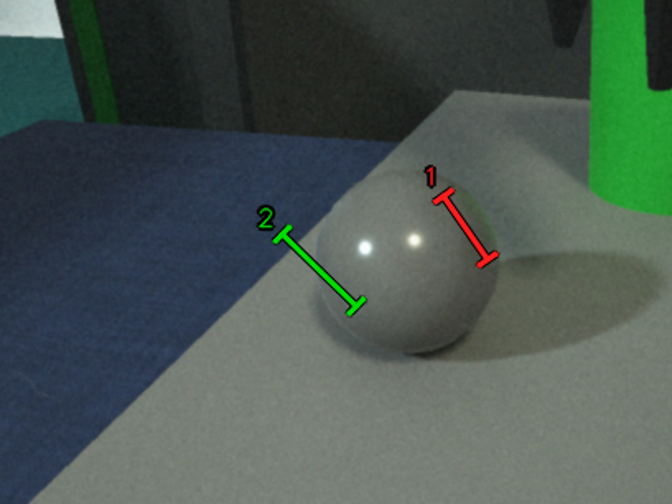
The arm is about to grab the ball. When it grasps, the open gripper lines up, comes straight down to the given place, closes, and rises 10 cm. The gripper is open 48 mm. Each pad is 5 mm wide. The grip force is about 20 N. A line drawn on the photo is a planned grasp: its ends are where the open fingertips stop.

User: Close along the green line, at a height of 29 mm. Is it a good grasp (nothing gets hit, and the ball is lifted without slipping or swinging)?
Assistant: No.
